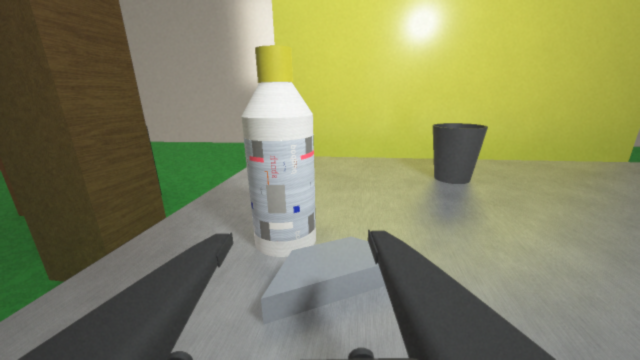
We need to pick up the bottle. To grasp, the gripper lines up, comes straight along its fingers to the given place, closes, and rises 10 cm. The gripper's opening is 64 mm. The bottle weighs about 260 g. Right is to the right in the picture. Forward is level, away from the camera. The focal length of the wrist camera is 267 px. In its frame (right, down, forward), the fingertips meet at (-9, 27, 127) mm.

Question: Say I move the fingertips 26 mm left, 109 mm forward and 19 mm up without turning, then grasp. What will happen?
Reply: It's held firmly, and lifts cleanly.

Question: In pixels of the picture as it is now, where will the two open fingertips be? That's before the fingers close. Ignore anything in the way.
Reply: (239, 151) and (315, 150)

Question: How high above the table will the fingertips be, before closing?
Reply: 89 mm
